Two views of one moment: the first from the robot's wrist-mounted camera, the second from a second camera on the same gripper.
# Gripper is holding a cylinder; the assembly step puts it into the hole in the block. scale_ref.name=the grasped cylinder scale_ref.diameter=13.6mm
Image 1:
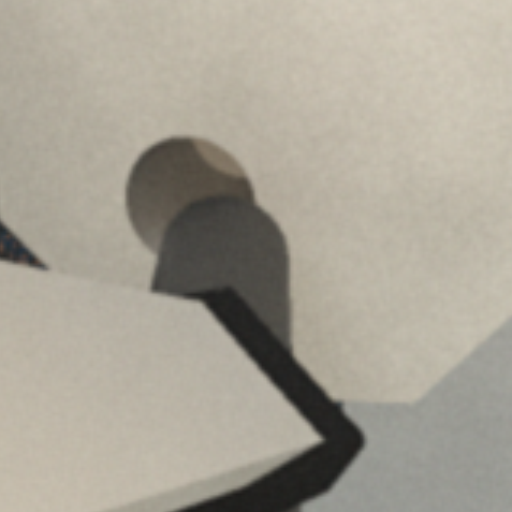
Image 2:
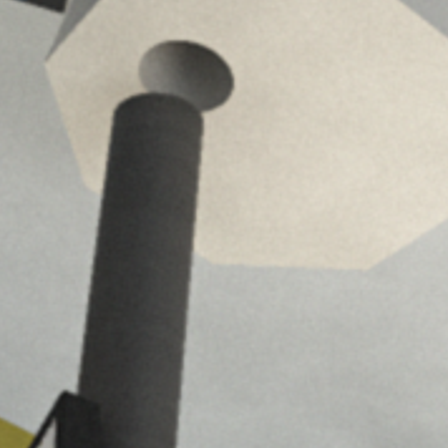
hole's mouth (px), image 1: (190, 203)
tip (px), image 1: (224, 261)
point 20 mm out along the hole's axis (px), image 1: (142, 282)
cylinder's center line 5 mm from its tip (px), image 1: (222, 277)
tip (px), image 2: (158, 120)
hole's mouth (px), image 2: (186, 77)
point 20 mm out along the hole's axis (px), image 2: (157, 172)
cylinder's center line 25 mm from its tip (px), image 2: (142, 265)
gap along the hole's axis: 5 mm
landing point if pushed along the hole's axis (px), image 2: (165, 100)
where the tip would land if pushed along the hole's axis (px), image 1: (233, 243)
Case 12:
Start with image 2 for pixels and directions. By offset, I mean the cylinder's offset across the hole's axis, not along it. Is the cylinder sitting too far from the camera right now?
Yes
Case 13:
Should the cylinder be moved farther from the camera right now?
No
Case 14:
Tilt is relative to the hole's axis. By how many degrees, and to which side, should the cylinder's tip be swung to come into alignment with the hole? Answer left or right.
9 degrees, right
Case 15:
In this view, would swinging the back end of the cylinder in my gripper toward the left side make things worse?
No
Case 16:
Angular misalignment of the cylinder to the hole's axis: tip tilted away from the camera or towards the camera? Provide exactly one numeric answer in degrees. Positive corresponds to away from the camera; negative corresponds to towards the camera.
-7
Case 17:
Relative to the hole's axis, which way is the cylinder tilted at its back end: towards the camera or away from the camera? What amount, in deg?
7° away
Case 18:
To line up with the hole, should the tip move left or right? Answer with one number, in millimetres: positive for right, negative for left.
2
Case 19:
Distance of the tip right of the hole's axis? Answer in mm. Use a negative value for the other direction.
-2
